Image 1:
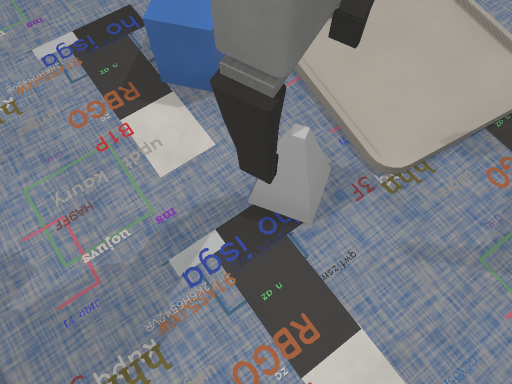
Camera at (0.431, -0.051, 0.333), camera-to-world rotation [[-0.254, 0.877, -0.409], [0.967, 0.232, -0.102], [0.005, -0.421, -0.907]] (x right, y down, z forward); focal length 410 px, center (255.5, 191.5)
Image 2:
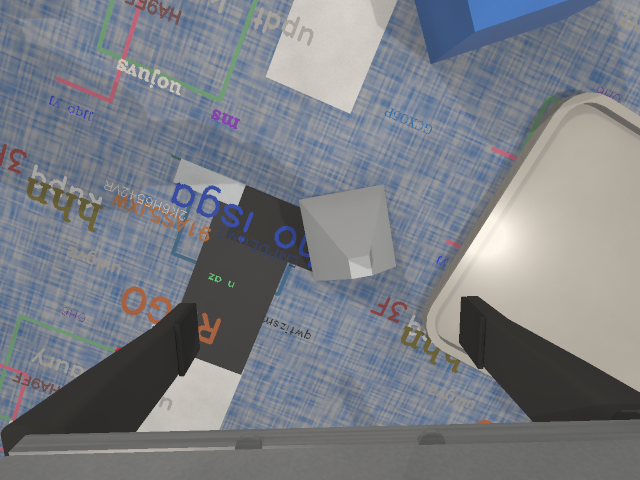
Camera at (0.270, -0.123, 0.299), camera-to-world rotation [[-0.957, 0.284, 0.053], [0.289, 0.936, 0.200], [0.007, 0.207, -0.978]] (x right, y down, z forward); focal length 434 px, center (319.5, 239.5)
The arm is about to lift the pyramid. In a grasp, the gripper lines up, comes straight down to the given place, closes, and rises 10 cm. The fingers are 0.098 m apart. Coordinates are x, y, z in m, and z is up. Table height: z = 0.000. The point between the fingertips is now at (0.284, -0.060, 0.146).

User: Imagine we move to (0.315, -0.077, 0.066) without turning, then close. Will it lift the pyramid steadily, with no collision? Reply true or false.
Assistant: false

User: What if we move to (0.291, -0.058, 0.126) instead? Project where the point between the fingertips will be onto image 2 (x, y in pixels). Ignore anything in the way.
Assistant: (312, 313)

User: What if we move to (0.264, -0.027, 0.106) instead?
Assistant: (386, 340)

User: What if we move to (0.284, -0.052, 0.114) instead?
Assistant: (332, 312)

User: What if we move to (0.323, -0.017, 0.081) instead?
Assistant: (280, 367)

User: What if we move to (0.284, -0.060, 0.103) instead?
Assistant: (326, 287)

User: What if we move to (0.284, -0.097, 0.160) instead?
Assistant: (298, 239)

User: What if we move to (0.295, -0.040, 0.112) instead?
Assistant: (316, 340)

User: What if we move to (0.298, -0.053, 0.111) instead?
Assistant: (302, 315)
